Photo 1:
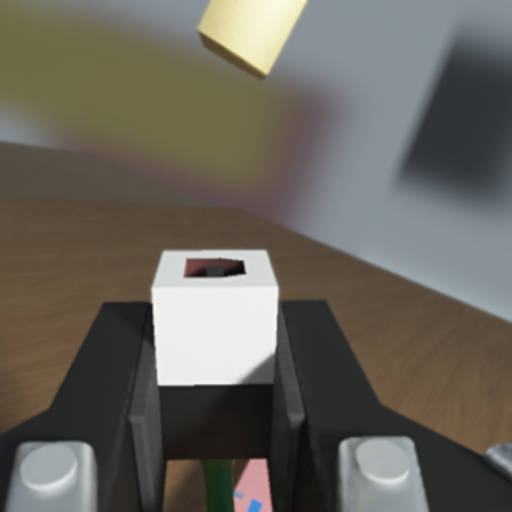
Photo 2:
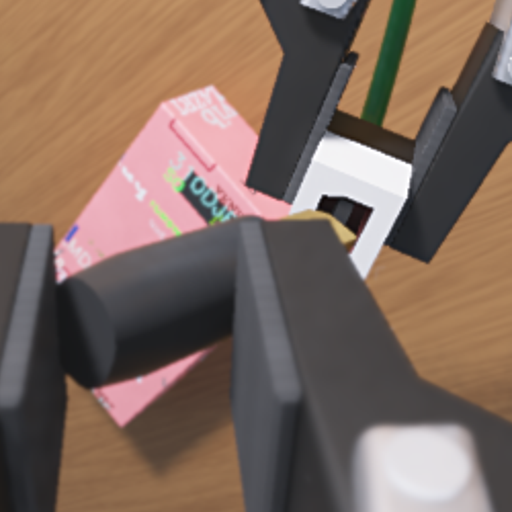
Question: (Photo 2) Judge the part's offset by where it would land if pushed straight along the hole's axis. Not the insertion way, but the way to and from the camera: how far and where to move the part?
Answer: 8.2 mm farther from the camera
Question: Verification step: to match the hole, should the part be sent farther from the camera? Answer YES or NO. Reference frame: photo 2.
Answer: YES
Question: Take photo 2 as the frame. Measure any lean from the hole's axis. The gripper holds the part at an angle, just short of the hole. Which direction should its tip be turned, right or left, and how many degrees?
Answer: Left, 29.2 degrees
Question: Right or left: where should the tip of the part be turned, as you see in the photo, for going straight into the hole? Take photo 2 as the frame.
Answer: left
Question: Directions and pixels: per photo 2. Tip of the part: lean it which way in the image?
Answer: Left
